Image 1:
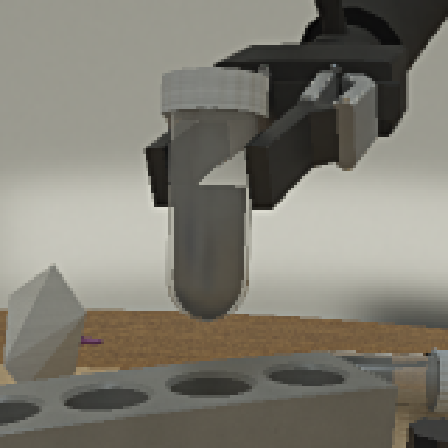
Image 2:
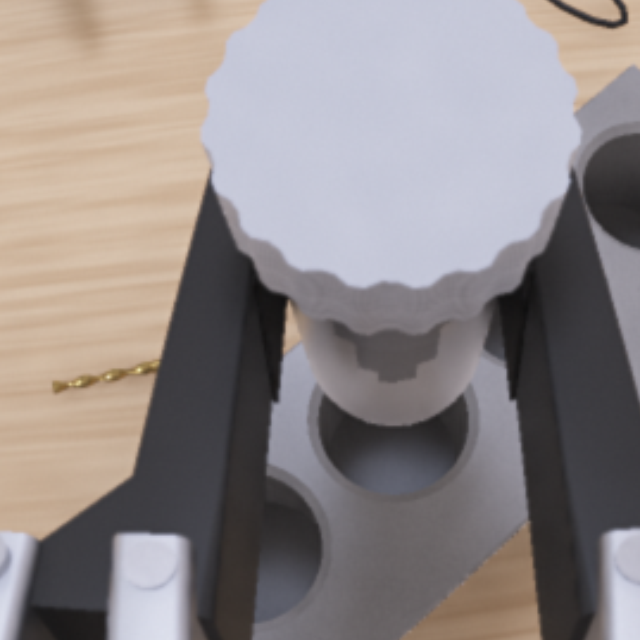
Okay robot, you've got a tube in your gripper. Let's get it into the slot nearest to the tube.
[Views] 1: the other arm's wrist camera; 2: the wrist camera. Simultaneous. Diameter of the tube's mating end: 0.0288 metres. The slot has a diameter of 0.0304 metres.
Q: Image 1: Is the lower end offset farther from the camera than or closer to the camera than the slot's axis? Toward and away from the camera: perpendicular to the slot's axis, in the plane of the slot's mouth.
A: Closer

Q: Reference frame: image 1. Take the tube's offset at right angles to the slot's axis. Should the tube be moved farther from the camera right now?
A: Yes

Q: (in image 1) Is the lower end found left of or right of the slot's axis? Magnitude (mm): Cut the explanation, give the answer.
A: Left, 1 mm

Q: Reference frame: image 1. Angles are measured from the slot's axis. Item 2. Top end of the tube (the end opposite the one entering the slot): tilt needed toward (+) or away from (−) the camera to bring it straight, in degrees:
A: 2°

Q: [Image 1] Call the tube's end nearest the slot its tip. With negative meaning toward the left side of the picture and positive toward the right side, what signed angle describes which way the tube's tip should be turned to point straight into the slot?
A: +2°
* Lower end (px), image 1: (206, 320)
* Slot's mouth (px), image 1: (211, 383)
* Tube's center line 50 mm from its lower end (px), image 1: (211, 179)
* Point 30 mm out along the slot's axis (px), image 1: (210, 302)
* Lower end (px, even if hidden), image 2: (393, 361)
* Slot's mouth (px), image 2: (393, 417)
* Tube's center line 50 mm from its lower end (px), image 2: (392, 254)
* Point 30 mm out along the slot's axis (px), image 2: (395, 373)
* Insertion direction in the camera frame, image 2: [0.00, 0.43, 0.90]
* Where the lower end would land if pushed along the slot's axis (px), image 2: (392, 398)
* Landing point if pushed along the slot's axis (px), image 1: (207, 386)
